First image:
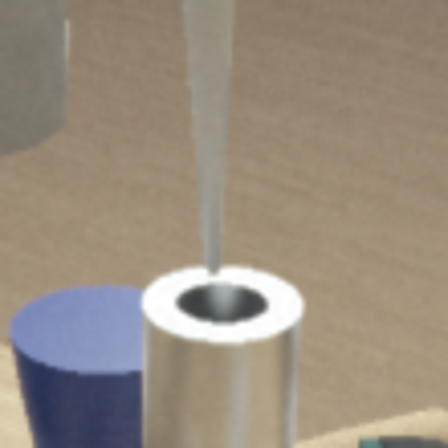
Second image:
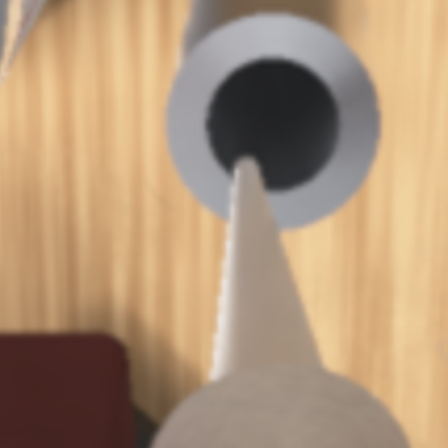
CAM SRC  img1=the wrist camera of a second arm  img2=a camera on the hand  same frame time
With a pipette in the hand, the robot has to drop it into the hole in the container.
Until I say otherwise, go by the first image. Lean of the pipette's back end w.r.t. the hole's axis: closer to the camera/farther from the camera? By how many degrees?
closer, 2°

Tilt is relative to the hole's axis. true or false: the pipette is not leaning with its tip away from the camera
false

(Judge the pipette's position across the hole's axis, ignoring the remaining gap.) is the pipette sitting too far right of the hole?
no

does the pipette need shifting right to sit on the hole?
yes

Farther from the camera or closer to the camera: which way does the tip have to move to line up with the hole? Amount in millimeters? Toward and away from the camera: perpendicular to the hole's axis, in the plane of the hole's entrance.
closer, 2.9 mm

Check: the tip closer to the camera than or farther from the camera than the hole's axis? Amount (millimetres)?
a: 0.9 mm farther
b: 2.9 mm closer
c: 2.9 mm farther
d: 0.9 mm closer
c

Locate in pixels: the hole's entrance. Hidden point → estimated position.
(222, 302)

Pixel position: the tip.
(213, 274)

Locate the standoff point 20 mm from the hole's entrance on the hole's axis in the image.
(227, 99)

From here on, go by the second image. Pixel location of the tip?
(246, 168)

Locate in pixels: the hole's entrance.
(273, 125)

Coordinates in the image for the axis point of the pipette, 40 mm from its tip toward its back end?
(269, 388)

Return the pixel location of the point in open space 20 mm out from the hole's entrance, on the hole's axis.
(269, 212)

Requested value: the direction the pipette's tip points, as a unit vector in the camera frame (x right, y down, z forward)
[-0.05, -0.47, 0.88]

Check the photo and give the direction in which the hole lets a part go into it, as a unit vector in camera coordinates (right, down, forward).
[0.00, -0.47, 0.88]

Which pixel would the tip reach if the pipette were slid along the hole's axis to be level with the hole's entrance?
(246, 162)

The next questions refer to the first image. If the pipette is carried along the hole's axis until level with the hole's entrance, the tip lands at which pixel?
(212, 288)

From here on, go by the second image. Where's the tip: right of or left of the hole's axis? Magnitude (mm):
left, 1.8 mm

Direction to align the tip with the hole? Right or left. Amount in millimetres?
right, 1.8 mm
